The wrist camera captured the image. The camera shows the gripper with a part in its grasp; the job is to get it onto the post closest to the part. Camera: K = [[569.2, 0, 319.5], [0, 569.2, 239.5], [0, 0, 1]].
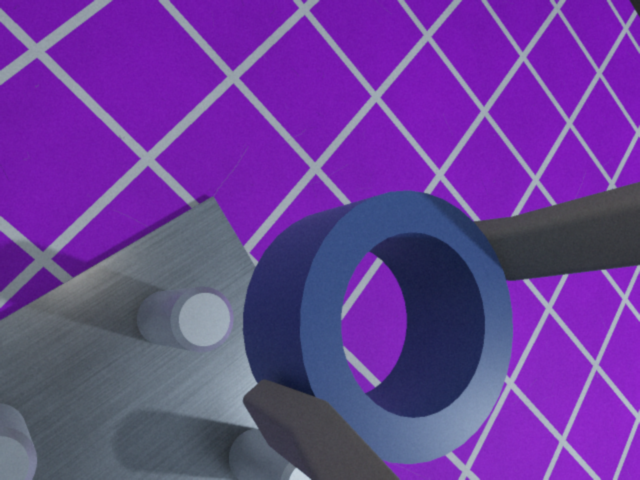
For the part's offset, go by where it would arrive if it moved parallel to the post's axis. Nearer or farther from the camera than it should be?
farther
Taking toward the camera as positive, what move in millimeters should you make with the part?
2 mm
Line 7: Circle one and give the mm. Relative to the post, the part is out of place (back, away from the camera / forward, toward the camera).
Back, away from the camera, 2 mm
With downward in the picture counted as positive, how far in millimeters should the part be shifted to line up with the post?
+1 mm
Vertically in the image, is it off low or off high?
High
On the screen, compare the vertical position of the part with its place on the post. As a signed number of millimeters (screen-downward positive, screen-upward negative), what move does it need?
+1 mm
